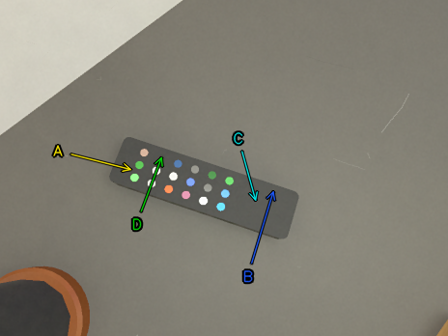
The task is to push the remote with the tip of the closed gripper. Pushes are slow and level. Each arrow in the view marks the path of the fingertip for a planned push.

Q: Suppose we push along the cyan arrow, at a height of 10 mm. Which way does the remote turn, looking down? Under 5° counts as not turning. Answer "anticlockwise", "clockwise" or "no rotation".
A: clockwise
